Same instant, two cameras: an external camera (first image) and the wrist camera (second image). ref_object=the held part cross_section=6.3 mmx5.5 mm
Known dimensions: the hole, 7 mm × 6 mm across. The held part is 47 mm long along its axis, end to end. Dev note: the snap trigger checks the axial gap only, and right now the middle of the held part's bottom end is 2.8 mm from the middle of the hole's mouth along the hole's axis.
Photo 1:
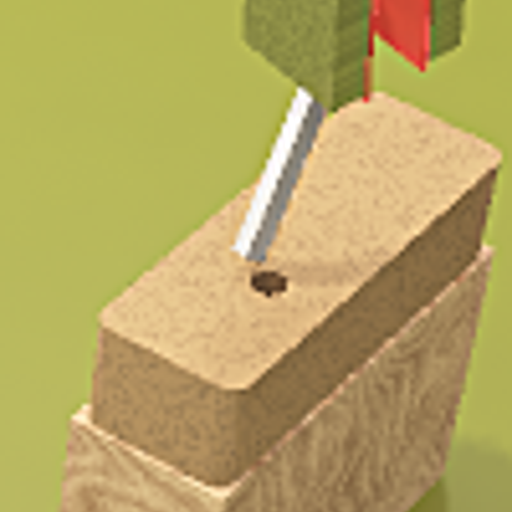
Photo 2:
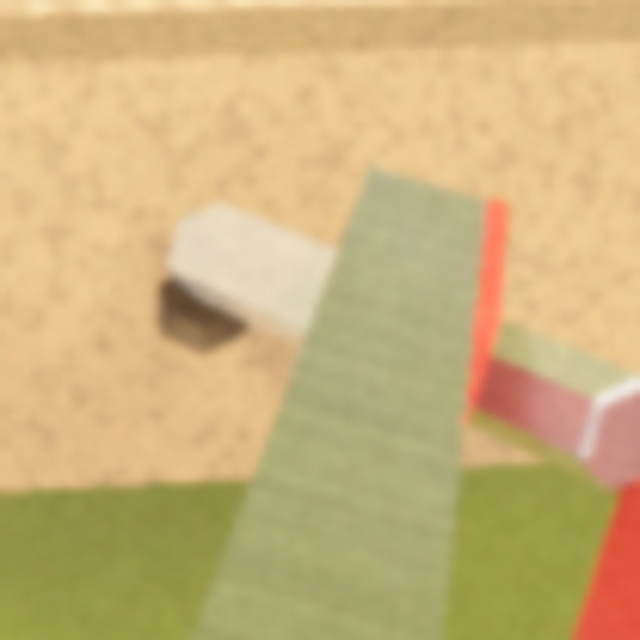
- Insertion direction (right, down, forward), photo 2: [-0.13, -0.18, 0.97]
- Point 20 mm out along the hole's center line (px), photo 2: (208, 392)
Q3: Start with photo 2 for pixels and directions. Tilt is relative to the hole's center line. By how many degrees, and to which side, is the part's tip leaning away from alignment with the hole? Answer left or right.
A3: 27 degrees, left
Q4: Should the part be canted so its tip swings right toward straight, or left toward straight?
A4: Right
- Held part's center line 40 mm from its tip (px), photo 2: (556, 403)
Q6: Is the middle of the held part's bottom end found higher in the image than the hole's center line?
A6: Yes
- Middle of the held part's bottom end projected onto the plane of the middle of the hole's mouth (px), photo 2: (206, 239)
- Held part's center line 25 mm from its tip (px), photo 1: (308, 113)
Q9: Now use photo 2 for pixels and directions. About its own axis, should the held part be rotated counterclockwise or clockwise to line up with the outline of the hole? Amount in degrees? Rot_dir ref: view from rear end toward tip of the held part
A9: Counterclockwise, 18 degrees
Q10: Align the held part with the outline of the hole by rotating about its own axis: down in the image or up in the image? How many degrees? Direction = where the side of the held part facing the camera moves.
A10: Down, 18 degrees
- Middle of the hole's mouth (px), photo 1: (269, 283)
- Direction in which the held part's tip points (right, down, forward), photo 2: [-0.56, -0.17, 0.81]
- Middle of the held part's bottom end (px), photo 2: (206, 248)
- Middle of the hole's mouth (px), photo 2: (203, 307)
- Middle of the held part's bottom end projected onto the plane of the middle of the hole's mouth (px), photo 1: (247, 270)
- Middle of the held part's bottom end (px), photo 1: (249, 256)
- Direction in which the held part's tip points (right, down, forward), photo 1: [-0.34, 0.82, 0.47]
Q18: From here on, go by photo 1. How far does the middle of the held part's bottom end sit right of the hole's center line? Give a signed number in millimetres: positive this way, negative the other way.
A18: -4.0
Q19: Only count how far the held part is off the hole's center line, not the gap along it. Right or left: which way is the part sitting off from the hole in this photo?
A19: left
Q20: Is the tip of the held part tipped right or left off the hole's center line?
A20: Left
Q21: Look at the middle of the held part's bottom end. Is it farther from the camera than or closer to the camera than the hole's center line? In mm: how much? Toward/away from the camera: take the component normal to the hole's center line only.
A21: Farther, 2.5 mm
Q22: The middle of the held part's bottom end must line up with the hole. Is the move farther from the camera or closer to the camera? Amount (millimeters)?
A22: Closer, 2.5 mm
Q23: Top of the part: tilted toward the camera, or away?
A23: Away
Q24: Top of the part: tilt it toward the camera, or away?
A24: Toward
